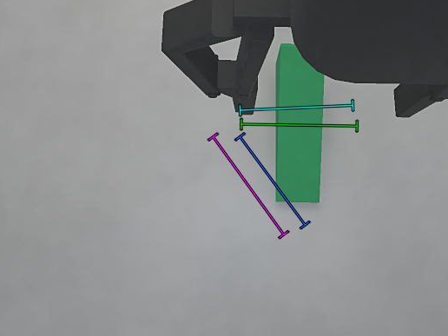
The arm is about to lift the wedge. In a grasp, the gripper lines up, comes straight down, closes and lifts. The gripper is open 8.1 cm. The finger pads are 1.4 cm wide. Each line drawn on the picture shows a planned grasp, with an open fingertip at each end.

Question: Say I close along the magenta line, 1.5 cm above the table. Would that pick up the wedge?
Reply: No.
